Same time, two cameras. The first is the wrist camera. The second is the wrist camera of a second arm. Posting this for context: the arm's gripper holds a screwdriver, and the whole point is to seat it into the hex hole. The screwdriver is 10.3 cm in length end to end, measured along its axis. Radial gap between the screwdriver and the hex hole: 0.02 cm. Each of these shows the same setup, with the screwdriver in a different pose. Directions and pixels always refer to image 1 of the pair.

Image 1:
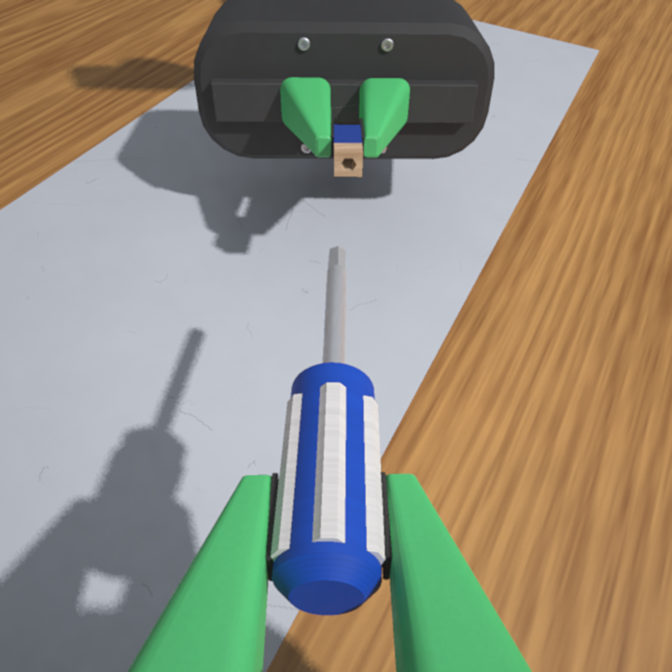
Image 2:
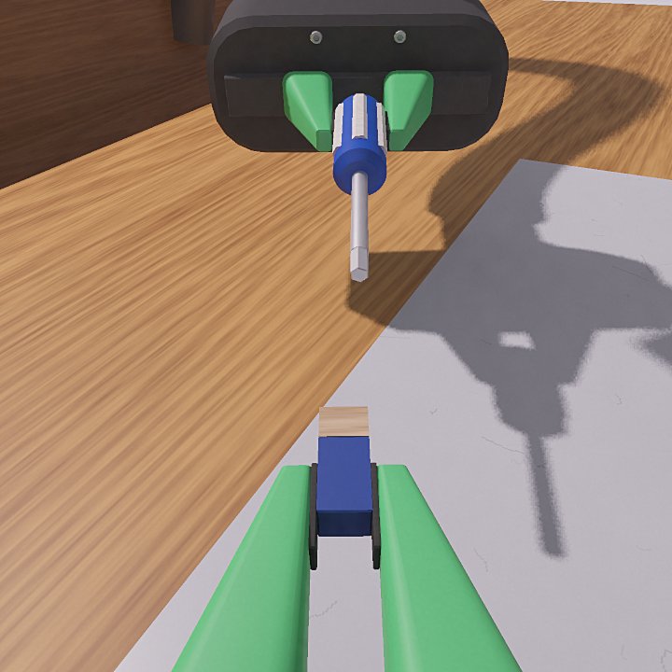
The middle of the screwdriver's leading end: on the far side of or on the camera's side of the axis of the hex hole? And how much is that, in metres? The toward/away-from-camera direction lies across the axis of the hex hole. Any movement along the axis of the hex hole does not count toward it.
0.0018 m to the far side
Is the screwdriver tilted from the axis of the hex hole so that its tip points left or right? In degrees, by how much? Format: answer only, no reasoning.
2° right
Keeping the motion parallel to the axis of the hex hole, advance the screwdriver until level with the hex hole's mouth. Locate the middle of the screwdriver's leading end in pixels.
(335, 170)

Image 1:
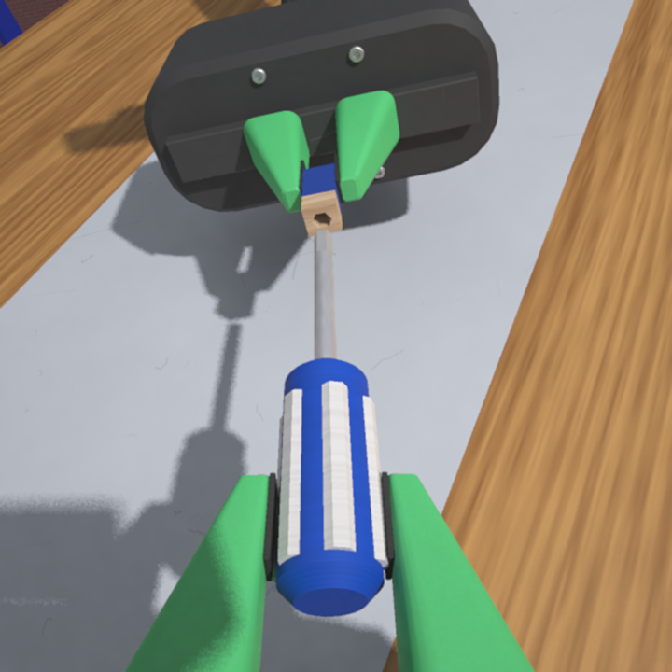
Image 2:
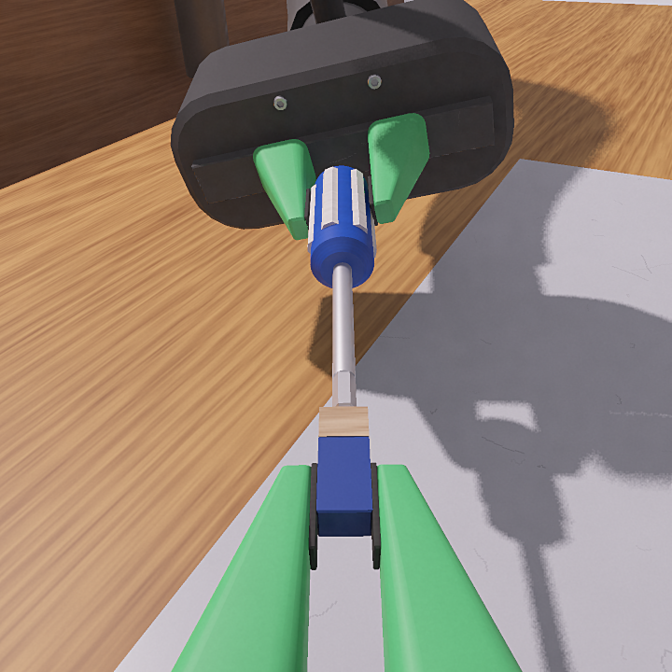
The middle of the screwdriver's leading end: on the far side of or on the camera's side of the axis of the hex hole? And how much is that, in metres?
0.0022 m to the far side
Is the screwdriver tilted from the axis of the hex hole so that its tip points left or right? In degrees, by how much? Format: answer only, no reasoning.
1° left
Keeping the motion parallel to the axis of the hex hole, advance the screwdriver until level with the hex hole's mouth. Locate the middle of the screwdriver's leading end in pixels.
(323, 227)
